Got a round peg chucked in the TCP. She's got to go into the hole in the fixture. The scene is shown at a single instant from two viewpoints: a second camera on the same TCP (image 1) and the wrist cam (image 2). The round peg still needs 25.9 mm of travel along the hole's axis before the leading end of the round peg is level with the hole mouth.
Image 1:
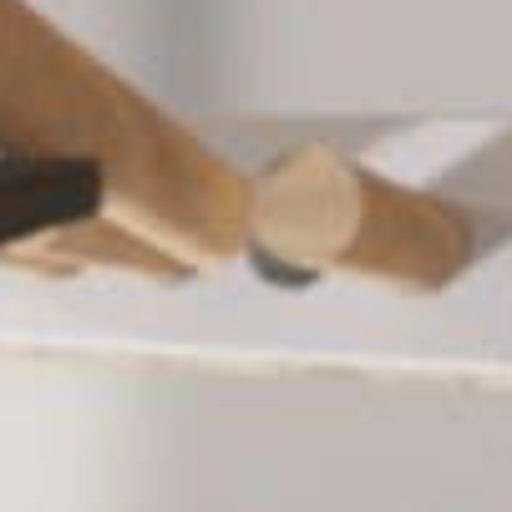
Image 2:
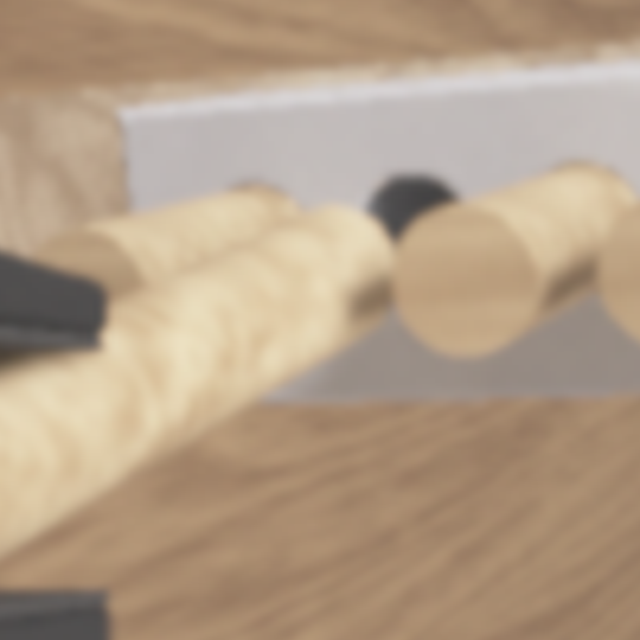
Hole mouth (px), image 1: [292, 240]
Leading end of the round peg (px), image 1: [209, 214]
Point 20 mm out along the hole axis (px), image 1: [234, 223]
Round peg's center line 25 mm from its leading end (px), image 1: [137, 165]
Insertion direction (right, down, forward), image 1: [0.39, 0.18, 0.90]
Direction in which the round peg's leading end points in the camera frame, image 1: [0.30, 0.27, 0.92]
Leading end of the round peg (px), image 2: [336, 273]
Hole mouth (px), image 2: [412, 238]
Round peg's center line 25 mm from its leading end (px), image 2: [213, 339]
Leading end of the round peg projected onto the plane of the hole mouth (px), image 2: [419, 242]
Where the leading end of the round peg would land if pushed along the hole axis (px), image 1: [287, 236]
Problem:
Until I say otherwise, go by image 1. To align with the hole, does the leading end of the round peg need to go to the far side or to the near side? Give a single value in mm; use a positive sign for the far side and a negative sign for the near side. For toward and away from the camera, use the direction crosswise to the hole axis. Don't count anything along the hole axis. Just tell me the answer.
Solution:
-0.8
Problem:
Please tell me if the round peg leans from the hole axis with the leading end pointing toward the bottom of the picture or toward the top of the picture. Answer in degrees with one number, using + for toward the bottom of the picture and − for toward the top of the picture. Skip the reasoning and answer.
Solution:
+7
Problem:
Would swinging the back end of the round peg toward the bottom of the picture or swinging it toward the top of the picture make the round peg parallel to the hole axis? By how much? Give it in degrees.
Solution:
7 degrees down
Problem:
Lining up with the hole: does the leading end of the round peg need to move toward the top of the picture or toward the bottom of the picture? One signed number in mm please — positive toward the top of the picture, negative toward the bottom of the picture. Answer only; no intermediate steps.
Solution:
-0.3
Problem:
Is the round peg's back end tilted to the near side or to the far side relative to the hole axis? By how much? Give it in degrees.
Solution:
4 degrees to the near side
